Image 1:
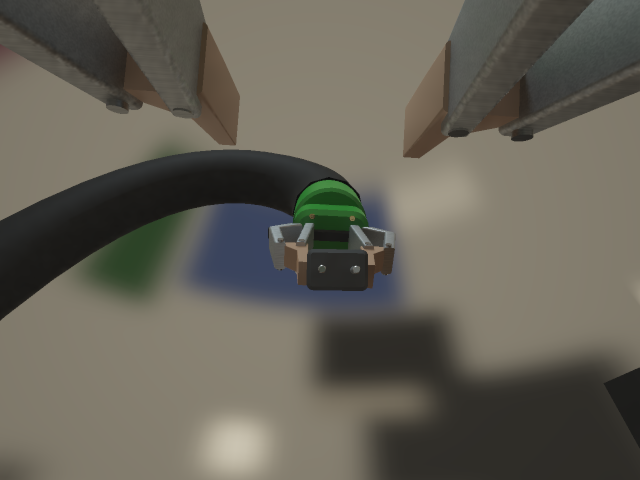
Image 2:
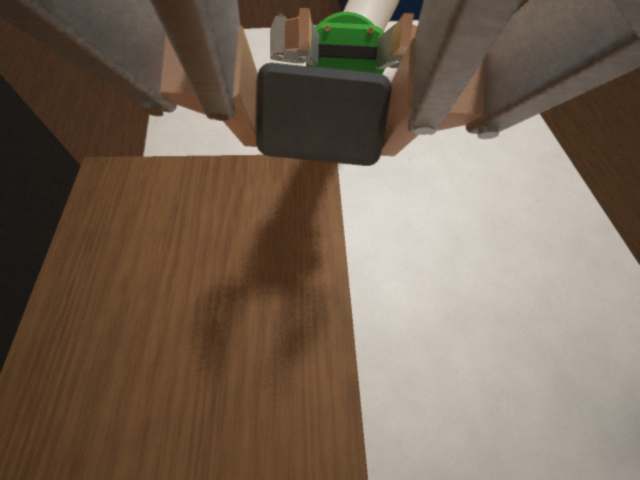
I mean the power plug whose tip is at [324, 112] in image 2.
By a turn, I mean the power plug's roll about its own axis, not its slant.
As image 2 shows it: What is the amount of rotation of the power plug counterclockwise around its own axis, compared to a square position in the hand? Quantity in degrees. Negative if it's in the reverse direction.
-1.6
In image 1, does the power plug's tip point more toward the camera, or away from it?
toward
